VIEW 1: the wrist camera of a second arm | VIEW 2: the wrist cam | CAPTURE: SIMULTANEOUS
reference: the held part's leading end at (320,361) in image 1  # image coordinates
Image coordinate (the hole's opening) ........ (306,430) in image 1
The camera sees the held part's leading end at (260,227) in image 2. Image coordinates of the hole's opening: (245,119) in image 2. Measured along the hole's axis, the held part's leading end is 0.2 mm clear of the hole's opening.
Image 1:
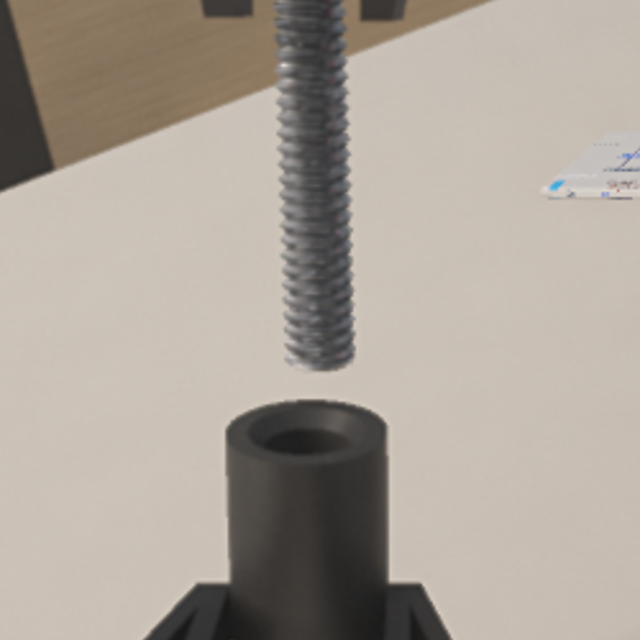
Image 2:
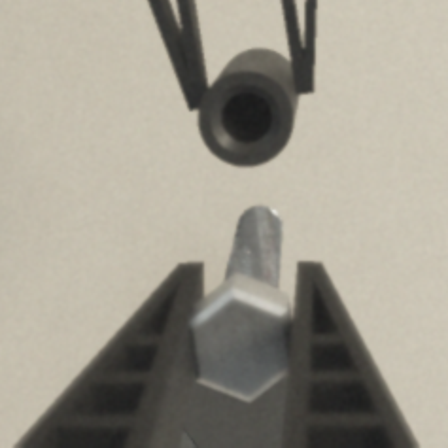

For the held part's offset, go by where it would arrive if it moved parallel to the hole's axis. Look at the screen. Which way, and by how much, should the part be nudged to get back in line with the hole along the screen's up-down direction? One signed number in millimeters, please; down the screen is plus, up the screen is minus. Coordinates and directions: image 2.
-14 mm
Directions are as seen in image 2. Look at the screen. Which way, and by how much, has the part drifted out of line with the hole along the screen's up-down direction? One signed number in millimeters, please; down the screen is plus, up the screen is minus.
+14 mm
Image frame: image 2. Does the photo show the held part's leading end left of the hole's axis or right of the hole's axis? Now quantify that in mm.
right, 2 mm
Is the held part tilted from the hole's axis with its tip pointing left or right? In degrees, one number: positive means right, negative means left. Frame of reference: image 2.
-1
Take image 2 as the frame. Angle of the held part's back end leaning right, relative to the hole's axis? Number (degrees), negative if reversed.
1
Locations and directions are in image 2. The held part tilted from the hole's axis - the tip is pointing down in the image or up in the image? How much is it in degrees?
up, 1°
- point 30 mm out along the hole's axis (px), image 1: (299,35)
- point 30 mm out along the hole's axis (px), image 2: (225,164)
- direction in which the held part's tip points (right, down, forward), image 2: [-0.01, -0.03, 1.00]
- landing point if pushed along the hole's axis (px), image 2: (260,227)
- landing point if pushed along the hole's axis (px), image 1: (320,363)
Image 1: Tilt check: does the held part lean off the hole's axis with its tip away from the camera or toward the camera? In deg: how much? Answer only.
toward, 1°
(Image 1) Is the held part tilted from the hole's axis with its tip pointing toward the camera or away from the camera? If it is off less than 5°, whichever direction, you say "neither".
neither
